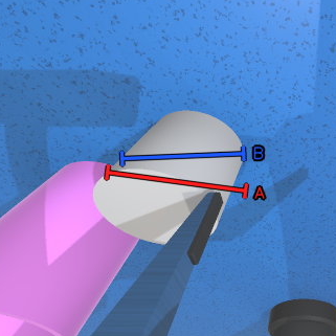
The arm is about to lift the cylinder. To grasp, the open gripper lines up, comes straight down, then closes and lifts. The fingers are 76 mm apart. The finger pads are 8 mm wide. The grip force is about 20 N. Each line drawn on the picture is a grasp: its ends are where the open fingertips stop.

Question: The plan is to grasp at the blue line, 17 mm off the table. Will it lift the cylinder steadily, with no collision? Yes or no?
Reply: Yes
